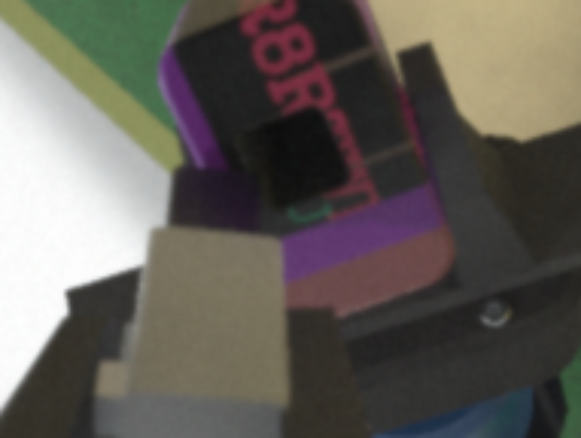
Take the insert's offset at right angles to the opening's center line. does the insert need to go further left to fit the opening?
no

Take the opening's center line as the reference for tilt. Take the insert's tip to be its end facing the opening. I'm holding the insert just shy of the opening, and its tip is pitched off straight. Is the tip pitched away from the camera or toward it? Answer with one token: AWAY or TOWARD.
TOWARD

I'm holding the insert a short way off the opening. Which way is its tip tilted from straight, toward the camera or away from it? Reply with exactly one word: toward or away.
toward

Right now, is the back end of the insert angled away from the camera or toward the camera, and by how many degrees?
Away from the camera, 6 degrees

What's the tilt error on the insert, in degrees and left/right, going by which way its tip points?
4° left

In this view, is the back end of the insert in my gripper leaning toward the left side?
No

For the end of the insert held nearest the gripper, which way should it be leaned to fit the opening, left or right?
left

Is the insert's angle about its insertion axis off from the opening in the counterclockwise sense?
No.

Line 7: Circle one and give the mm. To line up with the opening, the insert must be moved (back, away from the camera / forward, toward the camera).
Forward, toward the camera, 6.2 mm

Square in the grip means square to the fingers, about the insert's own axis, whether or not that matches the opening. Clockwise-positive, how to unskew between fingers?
-10°

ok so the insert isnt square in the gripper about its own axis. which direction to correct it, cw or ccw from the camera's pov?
ccw
